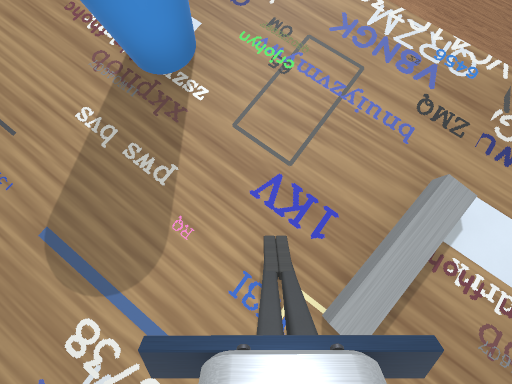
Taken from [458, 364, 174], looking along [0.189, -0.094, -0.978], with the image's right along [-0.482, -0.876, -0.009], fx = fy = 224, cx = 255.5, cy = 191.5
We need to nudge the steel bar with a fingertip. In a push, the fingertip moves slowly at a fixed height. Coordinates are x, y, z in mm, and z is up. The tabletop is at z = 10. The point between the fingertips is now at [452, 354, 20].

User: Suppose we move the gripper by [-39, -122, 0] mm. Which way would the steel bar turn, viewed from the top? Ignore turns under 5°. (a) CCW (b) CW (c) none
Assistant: b
